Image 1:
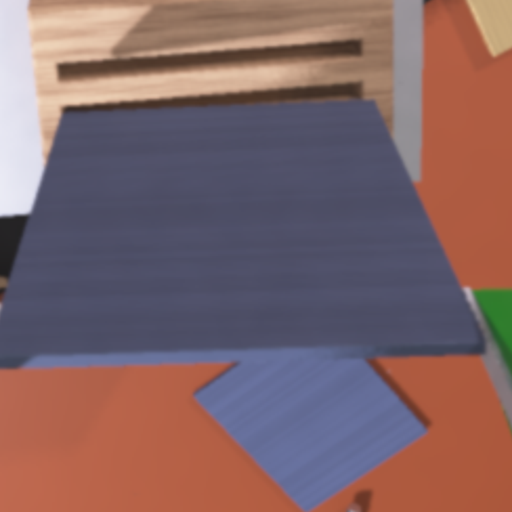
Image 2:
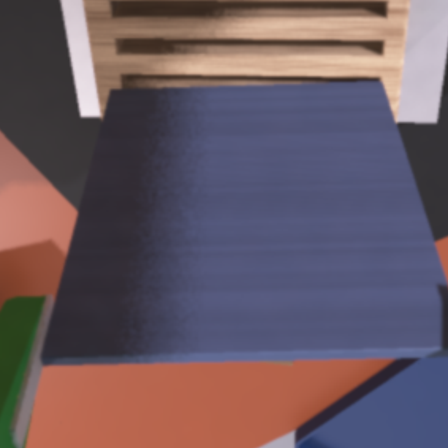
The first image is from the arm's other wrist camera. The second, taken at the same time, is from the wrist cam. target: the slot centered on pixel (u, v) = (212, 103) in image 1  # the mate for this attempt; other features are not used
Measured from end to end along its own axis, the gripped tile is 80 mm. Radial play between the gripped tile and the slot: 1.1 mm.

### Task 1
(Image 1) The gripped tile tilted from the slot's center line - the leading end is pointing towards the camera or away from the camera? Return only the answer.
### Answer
Away
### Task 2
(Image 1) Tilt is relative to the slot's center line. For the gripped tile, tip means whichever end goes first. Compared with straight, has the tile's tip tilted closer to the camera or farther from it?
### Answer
Farther from the camera.
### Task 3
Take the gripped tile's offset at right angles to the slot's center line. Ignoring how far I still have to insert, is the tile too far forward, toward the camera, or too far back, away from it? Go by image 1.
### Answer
It's too far forward.
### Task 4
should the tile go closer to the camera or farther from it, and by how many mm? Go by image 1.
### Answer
farther from the camera, 4 mm
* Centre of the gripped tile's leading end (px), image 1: [216, 110]
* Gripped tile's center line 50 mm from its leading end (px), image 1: [224, 235]
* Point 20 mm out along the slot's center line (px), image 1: [223, 143]
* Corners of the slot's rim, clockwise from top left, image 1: [61, 106], [362, 82], [362, 100], [63, 124]
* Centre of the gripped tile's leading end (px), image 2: [246, 88]
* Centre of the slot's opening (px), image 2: [247, 47]
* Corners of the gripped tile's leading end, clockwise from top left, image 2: [112, 88], [379, 80], [379, 88], [114, 96]
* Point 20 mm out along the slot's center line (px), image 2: [241, 86]
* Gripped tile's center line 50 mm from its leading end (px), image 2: [249, 227]
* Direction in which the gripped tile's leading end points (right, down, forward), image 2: [0.00, -0.59, 0.81]
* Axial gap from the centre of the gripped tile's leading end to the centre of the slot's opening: 13 mm
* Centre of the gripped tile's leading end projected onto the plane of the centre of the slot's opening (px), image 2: [249, 63]
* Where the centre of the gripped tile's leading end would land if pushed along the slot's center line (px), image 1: [209, 85]
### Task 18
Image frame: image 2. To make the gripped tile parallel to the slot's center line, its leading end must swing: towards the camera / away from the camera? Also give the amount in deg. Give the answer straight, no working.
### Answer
Away, 1 deg
